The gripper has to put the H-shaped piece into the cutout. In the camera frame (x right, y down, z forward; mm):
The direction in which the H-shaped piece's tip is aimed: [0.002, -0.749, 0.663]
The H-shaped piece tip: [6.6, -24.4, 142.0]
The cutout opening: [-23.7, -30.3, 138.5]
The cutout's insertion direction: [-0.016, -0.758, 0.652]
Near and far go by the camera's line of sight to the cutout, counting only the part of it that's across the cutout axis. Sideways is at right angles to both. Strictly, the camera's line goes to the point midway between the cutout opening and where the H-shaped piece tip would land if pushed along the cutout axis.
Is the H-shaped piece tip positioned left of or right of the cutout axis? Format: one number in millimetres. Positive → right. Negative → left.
30.7
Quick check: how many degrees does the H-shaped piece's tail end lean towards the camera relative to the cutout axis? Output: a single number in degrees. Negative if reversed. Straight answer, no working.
1
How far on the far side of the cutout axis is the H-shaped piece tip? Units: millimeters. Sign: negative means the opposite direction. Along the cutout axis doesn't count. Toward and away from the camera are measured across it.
4.2
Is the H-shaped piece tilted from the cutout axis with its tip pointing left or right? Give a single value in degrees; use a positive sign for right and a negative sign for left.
1
